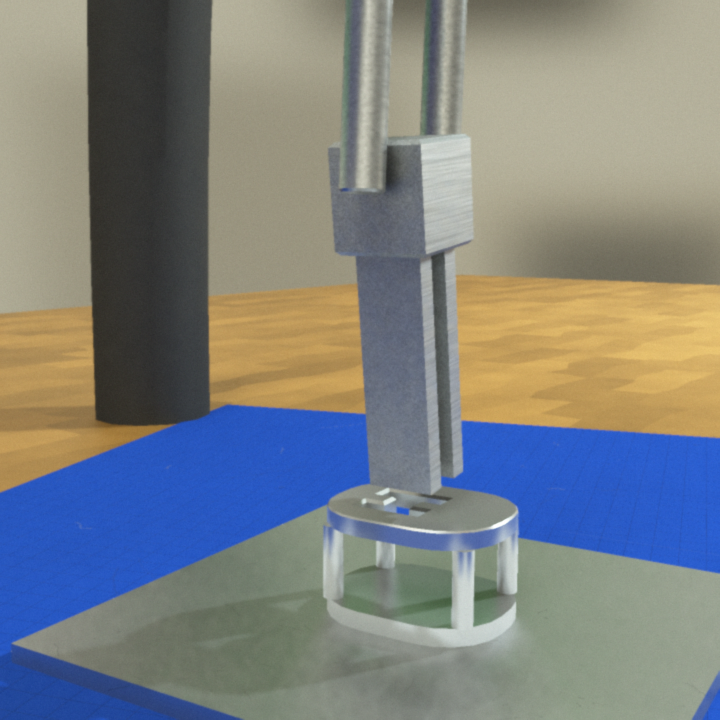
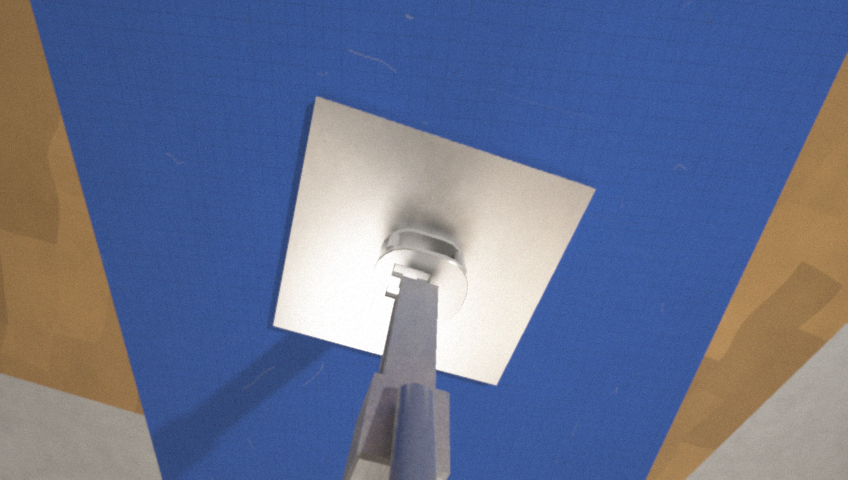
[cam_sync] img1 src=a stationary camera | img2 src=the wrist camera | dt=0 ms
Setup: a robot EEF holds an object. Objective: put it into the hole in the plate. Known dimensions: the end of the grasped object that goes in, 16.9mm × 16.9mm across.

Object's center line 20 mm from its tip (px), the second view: (411, 324)
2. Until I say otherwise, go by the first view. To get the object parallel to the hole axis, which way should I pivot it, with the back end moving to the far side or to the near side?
Far side
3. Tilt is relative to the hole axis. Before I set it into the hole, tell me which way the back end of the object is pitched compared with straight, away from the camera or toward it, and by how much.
Toward the camera by 6°
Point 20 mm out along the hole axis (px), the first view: (403, 422)
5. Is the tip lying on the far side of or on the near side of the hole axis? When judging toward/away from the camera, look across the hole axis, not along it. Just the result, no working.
Near side
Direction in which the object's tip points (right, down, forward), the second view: [0.06, -0.48, 0.88]
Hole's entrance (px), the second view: (407, 285)
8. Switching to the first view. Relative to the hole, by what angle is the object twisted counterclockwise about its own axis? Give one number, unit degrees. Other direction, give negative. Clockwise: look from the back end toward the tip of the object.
-1
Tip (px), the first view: (417, 477)
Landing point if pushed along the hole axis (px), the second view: (416, 287)
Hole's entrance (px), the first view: (402, 501)
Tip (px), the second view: (415, 294)
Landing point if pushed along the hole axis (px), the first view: (416, 503)
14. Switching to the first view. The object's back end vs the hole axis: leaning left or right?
Left
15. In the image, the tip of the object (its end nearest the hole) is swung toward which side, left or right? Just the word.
right
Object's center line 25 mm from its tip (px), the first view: (412, 380)
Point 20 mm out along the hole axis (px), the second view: (404, 308)
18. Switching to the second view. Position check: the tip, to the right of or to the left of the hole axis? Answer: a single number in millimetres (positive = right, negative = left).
+4.0
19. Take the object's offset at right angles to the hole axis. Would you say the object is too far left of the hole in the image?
No
